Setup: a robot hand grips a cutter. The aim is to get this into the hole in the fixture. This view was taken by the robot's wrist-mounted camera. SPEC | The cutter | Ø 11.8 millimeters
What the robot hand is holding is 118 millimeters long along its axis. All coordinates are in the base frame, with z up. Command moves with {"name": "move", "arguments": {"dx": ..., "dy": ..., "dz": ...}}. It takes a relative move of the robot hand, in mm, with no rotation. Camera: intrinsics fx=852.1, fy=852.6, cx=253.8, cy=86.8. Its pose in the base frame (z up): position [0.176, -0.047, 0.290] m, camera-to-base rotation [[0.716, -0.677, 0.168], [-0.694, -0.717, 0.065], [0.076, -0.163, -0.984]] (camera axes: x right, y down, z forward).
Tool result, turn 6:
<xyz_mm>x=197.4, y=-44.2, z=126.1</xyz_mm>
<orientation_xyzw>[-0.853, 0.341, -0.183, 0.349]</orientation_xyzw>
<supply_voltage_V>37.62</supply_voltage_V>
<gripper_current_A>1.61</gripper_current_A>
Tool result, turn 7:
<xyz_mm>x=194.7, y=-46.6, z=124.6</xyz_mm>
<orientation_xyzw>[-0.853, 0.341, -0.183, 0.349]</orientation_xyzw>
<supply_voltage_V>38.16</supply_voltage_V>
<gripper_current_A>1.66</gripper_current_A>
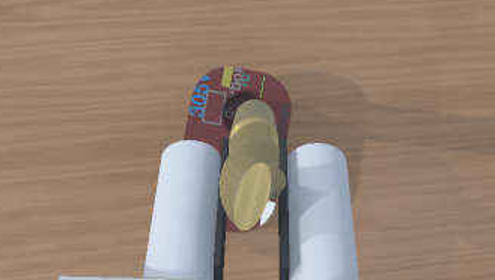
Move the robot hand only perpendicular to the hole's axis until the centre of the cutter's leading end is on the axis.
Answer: {"name": "move", "arguments": {"dx": -0.1, "dy": 3.1, "dz": 0.0}}
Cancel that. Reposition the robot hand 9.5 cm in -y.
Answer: {"name": "move", "arguments": {"dx": 0.0, "dy": -95.0, "dz": 0.0}}
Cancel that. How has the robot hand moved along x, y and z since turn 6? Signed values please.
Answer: x=-2.7, y=-2.4, z=-1.5
